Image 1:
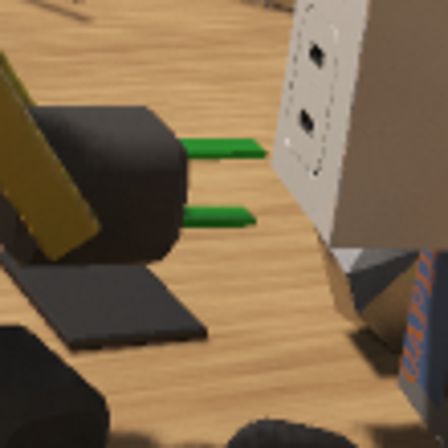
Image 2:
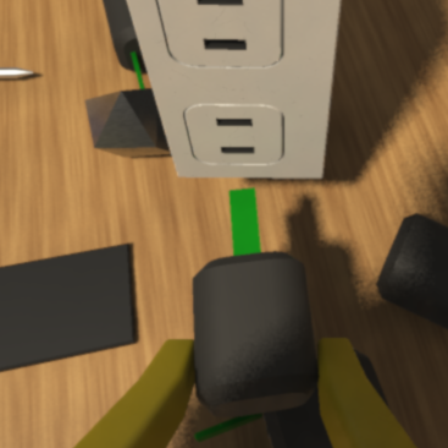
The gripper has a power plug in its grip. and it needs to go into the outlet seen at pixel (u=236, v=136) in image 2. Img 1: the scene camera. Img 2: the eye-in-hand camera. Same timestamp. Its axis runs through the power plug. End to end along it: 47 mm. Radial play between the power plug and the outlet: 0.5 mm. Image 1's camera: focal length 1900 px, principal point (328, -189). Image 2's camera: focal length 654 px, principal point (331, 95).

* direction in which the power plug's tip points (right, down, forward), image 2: [-0.15, -0.82, 0.55]

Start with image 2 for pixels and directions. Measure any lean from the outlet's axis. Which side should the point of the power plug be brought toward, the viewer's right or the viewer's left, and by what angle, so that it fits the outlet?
The viewer's right, 7°
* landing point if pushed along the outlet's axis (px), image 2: (245, 172)
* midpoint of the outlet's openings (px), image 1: (311, 89)
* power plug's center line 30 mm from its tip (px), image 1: (98, 184)

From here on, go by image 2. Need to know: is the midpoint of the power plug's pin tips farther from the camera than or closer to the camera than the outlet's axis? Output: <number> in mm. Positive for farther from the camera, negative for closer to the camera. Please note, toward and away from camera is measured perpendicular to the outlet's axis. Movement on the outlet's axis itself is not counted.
17.5

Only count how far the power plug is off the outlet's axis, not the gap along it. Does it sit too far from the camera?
Yes.
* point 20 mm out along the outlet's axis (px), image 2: (230, 216)

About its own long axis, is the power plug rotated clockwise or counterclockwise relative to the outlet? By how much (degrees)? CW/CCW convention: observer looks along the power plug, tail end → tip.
0°
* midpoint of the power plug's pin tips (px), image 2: (243, 200)
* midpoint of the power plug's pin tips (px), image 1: (256, 182)
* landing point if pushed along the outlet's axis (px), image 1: (298, 184)
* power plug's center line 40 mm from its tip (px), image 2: (257, 369)

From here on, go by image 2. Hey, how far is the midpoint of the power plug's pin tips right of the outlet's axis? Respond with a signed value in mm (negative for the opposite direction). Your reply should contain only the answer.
2.7
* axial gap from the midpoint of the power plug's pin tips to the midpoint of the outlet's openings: 8.0 mm
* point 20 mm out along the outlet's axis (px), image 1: (204, 83)
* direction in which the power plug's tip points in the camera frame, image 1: [0.90, 0.07, 0.44]

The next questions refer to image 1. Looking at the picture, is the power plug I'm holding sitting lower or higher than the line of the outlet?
lower

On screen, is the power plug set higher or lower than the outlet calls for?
lower
